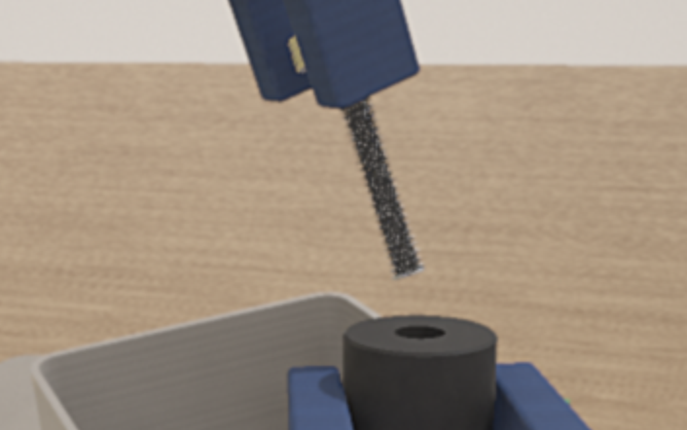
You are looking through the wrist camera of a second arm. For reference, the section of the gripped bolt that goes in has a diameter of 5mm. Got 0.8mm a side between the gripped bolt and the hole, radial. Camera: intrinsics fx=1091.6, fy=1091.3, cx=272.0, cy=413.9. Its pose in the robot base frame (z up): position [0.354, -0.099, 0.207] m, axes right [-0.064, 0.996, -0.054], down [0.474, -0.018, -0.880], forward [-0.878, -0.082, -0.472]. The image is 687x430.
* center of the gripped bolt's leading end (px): [409, 275]
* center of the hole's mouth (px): [419, 332]
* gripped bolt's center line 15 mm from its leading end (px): [375, 168]
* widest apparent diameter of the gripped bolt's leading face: 36 px
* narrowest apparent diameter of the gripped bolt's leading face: 3 px
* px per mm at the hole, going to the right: 8.0
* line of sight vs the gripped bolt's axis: 85°
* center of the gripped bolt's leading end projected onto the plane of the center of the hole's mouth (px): [408, 307]
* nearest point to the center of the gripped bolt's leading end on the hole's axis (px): [420, 296]

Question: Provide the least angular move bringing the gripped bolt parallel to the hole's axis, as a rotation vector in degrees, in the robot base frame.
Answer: [-18, 8, -3]

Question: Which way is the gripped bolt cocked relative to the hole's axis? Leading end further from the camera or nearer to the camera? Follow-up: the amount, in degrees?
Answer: 7° nearer

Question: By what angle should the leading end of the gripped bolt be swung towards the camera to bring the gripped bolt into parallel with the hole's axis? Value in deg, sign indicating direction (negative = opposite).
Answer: -7

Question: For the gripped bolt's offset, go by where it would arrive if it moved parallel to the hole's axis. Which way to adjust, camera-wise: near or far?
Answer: Near.

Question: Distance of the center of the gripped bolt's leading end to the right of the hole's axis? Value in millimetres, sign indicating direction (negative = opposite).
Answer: -1.6

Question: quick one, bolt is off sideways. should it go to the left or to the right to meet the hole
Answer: to the right

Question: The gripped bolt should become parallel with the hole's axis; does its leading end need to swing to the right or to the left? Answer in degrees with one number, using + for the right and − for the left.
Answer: -19

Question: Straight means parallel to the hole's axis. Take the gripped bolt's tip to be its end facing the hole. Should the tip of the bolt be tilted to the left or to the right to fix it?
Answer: The tip should be tilted to the left.

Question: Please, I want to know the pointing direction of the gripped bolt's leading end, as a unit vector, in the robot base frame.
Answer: [0.28, 0.29, -0.91]

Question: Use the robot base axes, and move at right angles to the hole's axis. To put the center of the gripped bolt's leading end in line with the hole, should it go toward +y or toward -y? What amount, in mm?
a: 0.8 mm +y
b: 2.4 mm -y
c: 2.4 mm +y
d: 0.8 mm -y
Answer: a
